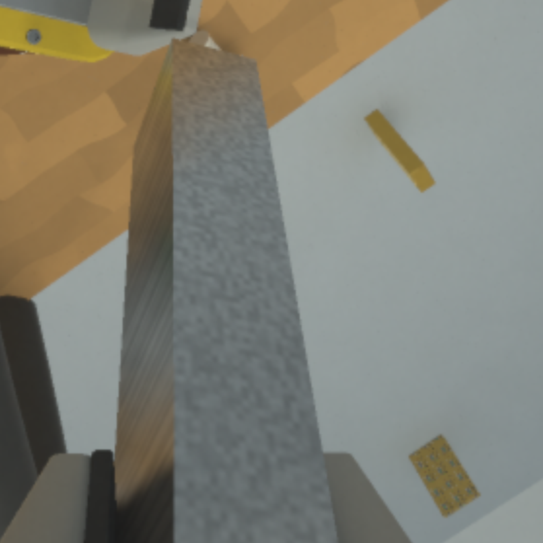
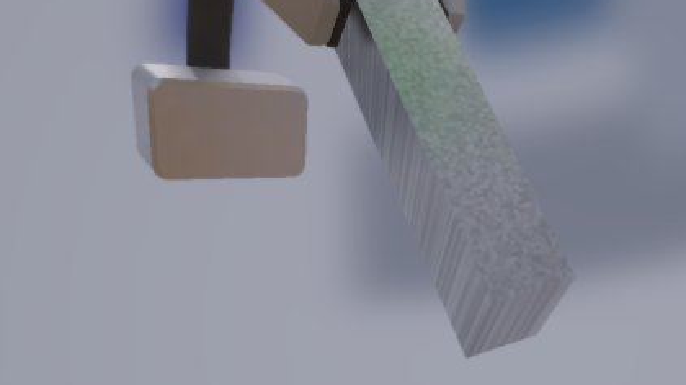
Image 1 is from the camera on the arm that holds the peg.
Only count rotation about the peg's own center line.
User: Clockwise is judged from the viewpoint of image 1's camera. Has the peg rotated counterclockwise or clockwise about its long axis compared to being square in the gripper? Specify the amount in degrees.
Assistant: clockwise, 16 deg

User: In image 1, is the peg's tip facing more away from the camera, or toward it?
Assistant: away

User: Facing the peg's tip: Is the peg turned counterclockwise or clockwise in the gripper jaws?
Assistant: counterclockwise

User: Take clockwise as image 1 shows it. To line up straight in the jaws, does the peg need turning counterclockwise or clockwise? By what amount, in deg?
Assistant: counterclockwise, 16 deg
